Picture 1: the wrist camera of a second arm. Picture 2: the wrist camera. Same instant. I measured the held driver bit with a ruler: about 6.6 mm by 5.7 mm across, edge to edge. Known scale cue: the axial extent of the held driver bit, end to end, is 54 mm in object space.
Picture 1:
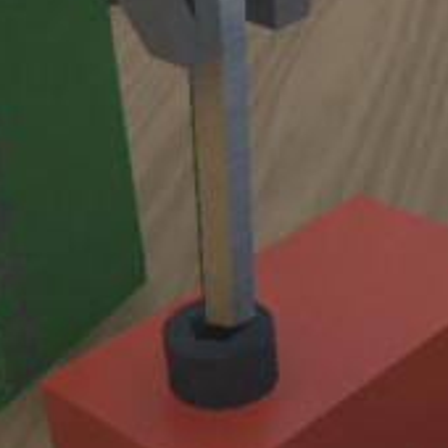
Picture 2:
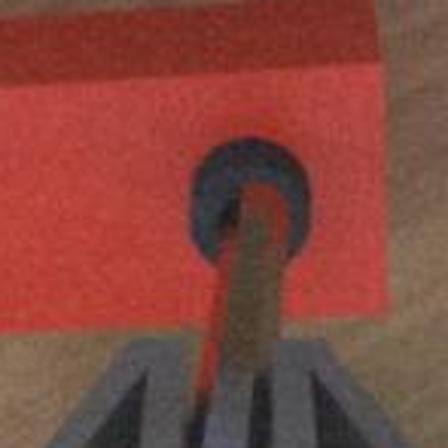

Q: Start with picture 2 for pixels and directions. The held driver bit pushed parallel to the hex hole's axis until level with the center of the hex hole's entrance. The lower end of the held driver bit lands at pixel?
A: (260, 191)
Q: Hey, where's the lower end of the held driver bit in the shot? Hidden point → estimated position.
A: (259, 207)
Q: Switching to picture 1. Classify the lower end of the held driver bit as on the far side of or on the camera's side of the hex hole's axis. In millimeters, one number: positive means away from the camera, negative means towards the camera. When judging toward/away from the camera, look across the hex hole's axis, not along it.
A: -4.1
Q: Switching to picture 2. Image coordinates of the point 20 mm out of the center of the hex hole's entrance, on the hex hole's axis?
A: (243, 320)
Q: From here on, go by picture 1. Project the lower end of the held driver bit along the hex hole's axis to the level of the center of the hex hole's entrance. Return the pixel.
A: (231, 341)
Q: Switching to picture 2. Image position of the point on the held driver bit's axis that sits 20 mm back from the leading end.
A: (247, 300)
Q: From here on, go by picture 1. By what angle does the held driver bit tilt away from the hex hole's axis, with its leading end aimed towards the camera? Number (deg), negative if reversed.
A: 0
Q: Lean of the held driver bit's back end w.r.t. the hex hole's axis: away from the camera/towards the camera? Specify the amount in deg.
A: 0 deg
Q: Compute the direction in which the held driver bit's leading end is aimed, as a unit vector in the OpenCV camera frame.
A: [0.03, 0.83, 0.55]
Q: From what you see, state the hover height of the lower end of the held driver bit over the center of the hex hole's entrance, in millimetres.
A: 3.9
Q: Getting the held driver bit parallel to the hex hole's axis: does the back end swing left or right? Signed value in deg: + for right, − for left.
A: -3
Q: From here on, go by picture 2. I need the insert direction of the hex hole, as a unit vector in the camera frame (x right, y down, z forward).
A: [0.04, -0.54, 0.84]
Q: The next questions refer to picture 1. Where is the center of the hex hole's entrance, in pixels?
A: (217, 323)
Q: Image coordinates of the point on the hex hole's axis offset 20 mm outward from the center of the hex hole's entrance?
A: (201, 177)
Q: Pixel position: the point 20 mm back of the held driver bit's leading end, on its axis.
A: (221, 160)
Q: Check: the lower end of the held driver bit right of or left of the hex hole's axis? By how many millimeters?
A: 1.4 mm right
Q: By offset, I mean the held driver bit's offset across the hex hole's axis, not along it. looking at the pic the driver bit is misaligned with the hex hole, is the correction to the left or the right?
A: to the left
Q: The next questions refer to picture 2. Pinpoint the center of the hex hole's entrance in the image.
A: (248, 224)
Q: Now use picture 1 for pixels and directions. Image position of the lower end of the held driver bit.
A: (228, 314)
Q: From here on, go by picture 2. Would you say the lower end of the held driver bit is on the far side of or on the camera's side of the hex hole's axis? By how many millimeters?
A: 4.1 mm to the camera's side
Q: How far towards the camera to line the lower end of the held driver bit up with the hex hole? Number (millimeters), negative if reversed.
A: -4.1
